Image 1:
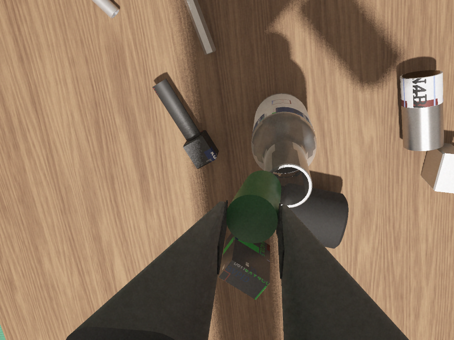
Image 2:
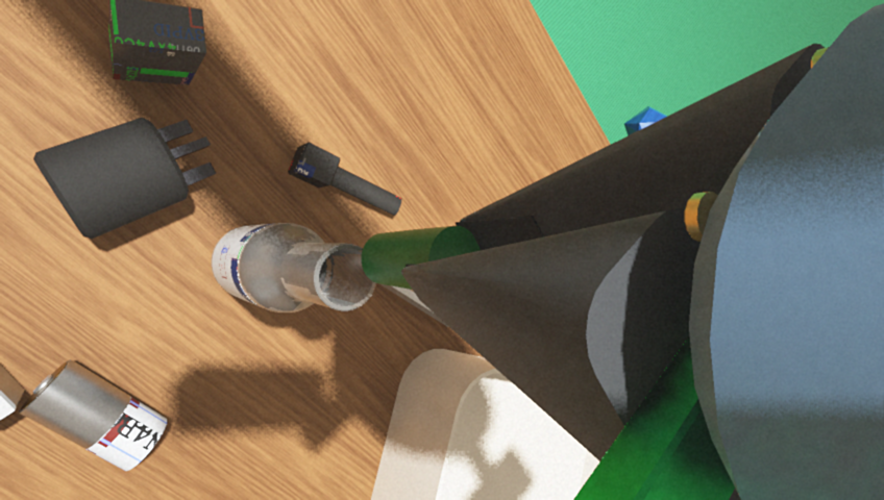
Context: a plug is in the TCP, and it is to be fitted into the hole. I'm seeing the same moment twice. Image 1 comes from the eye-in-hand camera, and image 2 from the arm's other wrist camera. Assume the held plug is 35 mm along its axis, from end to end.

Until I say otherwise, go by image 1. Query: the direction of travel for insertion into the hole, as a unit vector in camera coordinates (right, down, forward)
[0.09, -0.34, 0.93]
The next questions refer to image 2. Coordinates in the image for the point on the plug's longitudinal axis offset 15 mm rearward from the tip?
[411, 259]
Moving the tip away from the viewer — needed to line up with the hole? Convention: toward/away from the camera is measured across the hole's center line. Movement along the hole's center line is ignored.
no
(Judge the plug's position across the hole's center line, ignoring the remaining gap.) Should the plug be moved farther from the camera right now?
No
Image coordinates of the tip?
[383, 258]
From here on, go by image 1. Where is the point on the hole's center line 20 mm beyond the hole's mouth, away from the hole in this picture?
[289, 204]
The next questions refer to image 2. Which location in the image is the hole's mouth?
[347, 277]
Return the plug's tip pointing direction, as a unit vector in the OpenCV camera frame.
[-0.65, -0.01, 0.76]
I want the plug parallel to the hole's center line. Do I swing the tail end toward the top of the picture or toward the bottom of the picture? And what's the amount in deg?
1 deg down
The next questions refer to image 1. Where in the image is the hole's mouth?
[288, 186]
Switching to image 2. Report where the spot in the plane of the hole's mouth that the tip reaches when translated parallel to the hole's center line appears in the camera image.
[374, 257]
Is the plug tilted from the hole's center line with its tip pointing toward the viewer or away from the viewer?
toward
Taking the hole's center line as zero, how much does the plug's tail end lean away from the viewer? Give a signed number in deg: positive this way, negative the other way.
6
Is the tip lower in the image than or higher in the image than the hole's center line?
higher
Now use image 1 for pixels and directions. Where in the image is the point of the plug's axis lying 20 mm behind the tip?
[256, 204]
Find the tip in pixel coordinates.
[262, 188]
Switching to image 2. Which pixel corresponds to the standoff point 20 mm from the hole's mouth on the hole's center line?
[374, 281]
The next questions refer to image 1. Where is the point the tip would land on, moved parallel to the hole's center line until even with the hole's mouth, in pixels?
[262, 183]
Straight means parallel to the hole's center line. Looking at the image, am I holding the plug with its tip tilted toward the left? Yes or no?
No
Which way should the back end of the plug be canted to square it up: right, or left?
It should be canted right.
